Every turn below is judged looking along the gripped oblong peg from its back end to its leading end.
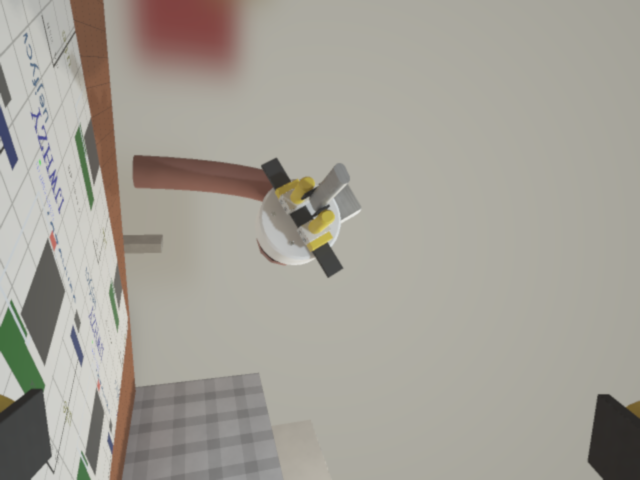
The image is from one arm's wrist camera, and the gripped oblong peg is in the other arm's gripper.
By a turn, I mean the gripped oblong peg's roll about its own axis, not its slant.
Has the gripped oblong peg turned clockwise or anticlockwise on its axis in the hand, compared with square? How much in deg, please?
6° anticlockwise

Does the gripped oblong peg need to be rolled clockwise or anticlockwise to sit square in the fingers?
clockwise
